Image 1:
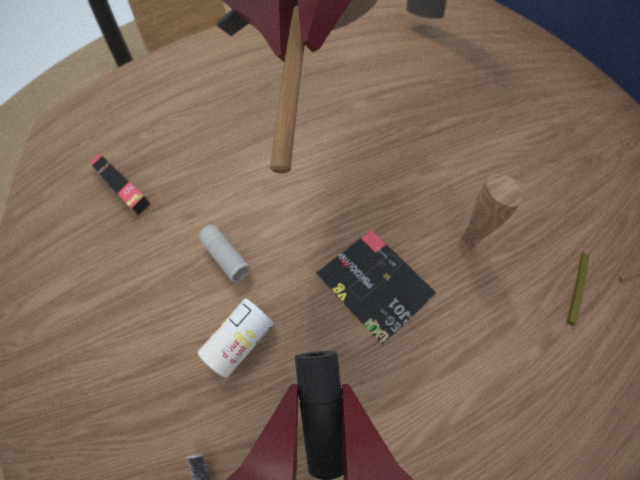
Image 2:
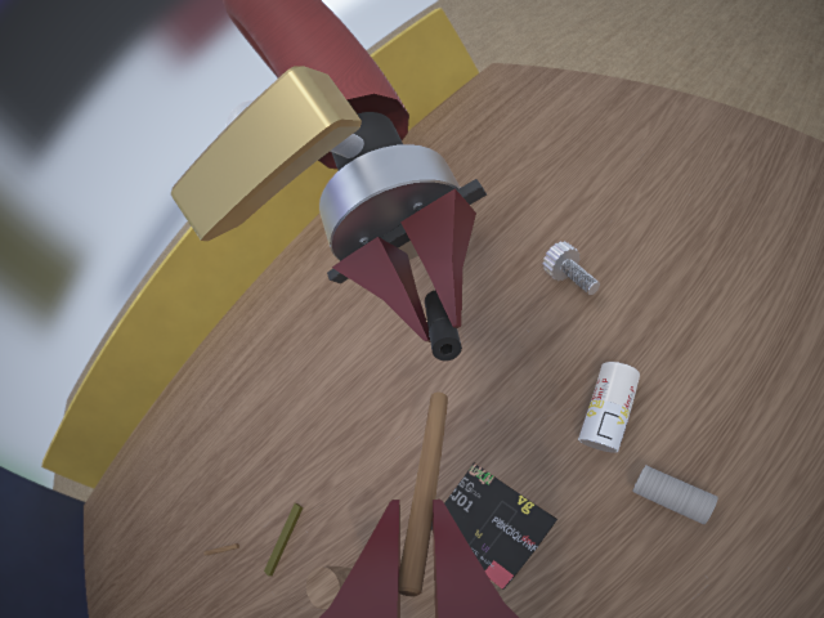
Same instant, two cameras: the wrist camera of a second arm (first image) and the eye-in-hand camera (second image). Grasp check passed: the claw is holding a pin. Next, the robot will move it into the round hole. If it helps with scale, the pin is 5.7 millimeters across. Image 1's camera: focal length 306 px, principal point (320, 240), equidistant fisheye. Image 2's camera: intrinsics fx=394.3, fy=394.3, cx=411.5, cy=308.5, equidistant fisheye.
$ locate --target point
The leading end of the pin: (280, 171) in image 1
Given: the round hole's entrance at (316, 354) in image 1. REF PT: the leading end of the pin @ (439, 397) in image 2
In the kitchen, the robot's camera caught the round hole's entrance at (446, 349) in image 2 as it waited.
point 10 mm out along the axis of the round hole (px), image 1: (313, 323)
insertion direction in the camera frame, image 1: [0.10, 0.97, -0.22]
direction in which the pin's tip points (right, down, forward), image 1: [-0.07, 0.99, -0.10]
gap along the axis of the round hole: 52 mm
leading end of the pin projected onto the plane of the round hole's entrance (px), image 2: (425, 308)
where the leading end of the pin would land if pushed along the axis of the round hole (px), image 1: (296, 370)
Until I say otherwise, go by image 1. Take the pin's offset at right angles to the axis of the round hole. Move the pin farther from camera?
Yes
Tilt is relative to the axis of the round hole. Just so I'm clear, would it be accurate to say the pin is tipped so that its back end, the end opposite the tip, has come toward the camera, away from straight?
Yes
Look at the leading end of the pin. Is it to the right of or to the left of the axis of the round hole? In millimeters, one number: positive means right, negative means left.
-6
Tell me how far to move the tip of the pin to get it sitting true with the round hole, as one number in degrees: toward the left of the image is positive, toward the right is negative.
-9°
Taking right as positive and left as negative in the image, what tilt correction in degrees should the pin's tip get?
9°
